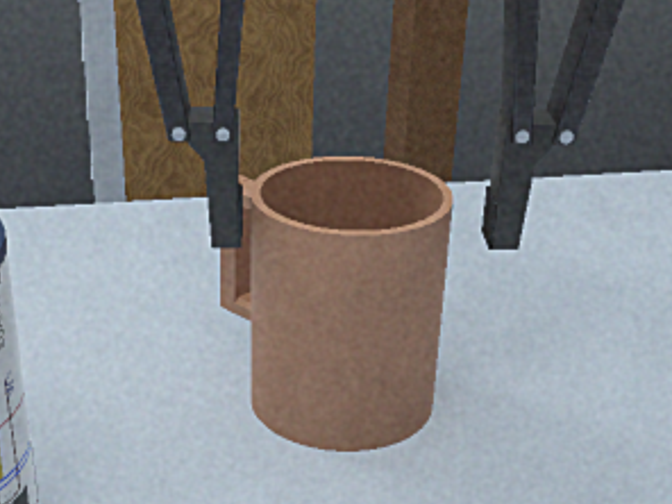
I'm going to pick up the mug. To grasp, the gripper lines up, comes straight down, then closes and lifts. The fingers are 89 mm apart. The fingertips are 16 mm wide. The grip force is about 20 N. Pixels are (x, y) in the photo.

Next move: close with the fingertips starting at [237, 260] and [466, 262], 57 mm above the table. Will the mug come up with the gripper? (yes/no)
yes
